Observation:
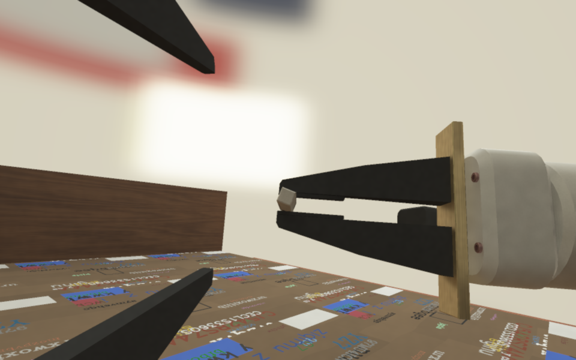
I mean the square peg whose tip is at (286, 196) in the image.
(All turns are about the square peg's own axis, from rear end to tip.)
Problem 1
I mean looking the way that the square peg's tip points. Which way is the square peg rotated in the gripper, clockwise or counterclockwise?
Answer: Counterclockwise

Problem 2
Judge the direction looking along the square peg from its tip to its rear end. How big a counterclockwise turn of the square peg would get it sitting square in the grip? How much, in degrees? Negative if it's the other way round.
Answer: +18

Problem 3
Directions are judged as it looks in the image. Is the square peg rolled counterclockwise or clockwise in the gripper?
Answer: Clockwise

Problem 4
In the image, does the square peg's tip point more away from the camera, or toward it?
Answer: Toward
